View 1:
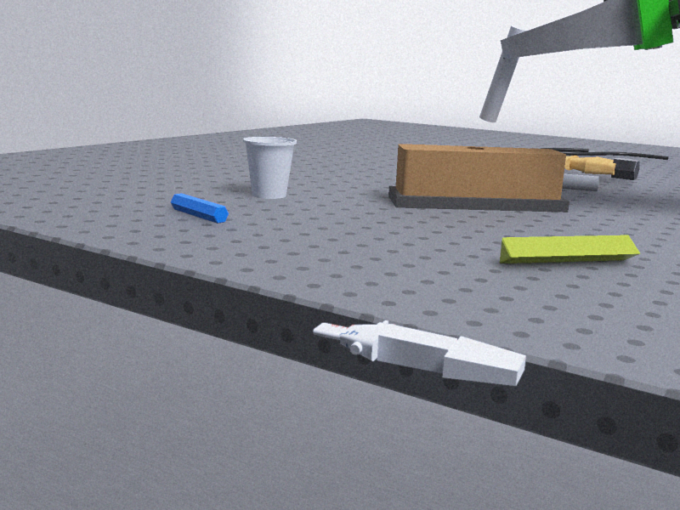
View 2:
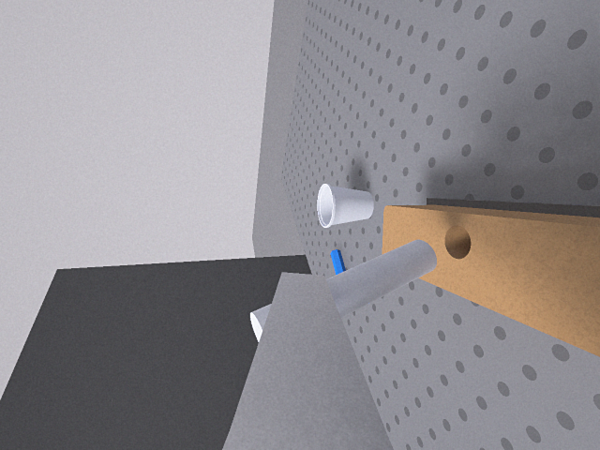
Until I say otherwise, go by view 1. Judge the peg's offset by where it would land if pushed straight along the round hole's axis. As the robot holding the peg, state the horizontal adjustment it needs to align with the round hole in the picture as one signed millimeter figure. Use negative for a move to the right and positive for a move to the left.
+6.8 mm

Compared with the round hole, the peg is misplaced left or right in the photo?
Right

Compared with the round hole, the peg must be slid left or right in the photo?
Left

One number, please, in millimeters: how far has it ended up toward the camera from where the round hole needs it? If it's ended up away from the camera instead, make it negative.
+1.4 mm

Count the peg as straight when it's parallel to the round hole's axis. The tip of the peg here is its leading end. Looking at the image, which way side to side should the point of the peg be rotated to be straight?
Right

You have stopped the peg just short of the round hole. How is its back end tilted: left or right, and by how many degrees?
Right, 13.7°

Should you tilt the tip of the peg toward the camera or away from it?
toward

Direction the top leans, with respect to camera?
Toward the camera.
